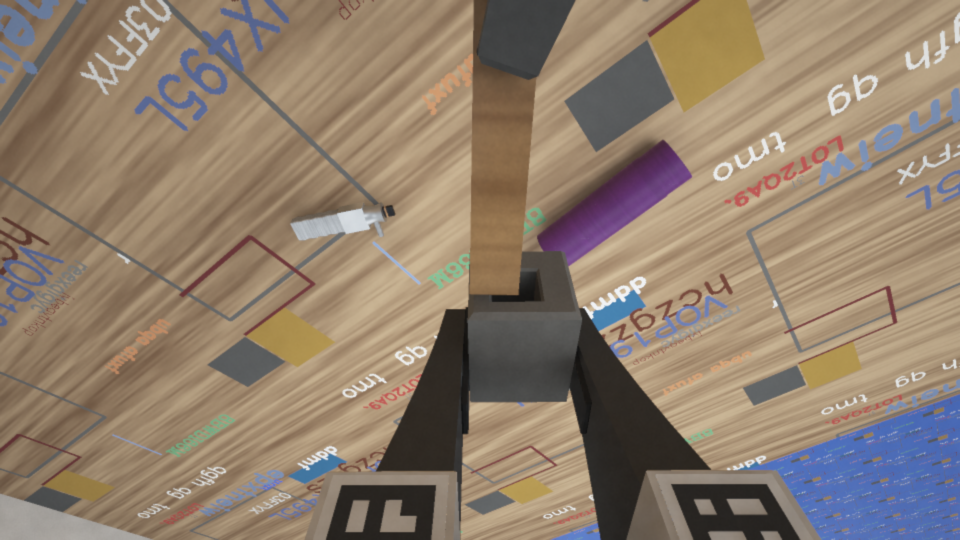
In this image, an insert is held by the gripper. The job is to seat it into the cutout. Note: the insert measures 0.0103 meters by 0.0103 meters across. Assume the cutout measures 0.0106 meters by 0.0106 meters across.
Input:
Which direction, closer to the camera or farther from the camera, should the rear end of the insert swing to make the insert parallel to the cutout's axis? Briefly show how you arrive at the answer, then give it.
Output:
If it were straight, the insert would be seen about 51° from end-on
It's seen about 58° from end-on
Its rear end leans 58 - 51 = 7° farther from the camera, so its tip points closer to the camera
=> Closer

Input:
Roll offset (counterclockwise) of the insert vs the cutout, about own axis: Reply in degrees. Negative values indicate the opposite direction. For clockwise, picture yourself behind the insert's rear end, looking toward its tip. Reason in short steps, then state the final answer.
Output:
Across its tip, its midline runs from [469, 282] to [516, 282]
Matched to the cutout, that would run from [469, 282] to [516, 282]
So it's rolled about 0°
=> 0

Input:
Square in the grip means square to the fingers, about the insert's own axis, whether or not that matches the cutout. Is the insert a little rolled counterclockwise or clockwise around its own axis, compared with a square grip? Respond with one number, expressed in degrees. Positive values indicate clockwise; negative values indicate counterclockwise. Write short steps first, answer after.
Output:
Across its tip, its midline runs from [469, 282] to [516, 282]
Square in the fingers, that would run from [469, 282] to [516, 282]
So it's rolled about 0°
=> 0

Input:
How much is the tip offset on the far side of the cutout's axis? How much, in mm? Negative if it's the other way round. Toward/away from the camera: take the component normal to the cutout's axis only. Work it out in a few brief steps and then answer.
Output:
Tip at [493, 282], cutout at [515, 284]
Gap along the axis ≈ 0.9 mm
Pushed straight in, it lands at [493, 285]
Its miss has a component of 2.2 px closer to the camera
Scale that way ≈ 2.86 px/mm
Offset = 2.2 / 2.86 = 0.8 mm
=> -0.8

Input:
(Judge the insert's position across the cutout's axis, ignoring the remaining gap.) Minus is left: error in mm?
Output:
-4.9 mm

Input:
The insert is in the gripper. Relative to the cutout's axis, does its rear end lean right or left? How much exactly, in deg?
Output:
1 degree right

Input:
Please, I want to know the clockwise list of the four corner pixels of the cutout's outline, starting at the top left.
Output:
[490, 269], [536, 269], [541, 299], [491, 300]

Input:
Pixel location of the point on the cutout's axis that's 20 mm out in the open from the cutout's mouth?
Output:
[519, 204]

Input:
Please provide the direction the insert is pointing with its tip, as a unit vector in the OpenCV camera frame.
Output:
[-0.02, 0.84, 0.53]
